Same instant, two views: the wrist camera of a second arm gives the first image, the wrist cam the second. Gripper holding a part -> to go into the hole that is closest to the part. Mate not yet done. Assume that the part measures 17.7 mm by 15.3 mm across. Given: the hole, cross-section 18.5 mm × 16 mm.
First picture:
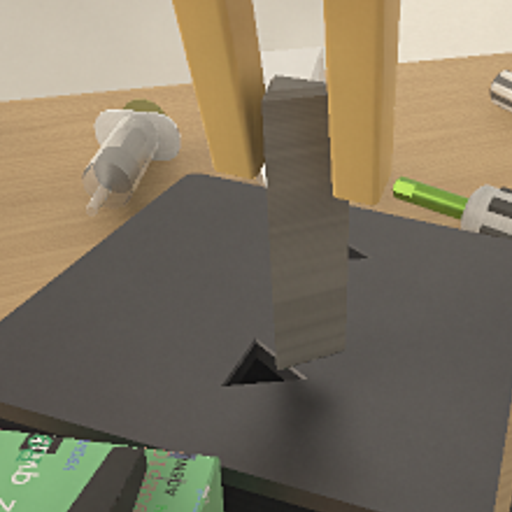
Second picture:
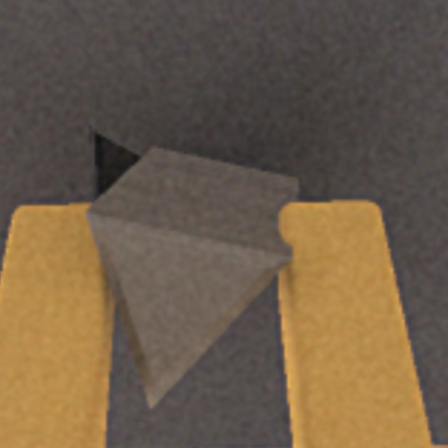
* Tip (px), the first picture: (301, 353)
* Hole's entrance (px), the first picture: (261, 366)
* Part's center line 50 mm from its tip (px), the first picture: (296, 124)
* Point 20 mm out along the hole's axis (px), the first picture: (260, 296)
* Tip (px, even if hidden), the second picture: (217, 202)
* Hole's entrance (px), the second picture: (139, 204)
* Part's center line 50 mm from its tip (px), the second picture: (181, 280)
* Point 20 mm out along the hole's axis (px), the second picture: (133, 240)
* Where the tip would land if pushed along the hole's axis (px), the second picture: (216, 192)
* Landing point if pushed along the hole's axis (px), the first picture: (300, 373)

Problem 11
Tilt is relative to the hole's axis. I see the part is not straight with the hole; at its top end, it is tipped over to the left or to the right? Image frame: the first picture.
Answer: It is tipped to the left.

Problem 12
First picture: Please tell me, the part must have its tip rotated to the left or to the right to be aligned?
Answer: To the left.

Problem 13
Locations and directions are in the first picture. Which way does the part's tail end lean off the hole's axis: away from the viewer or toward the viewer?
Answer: Away

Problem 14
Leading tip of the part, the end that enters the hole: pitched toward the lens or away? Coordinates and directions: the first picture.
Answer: Toward the lens

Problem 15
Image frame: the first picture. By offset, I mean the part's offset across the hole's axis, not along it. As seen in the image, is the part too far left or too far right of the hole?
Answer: Too far right

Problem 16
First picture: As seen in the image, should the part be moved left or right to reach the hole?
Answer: Left

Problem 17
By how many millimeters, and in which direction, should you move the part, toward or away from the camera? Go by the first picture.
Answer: 2.2 mm away from the camera

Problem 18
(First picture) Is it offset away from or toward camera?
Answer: Toward

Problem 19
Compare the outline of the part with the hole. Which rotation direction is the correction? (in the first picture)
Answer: Clockwise

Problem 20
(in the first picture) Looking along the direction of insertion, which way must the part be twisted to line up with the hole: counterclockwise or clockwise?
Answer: clockwise
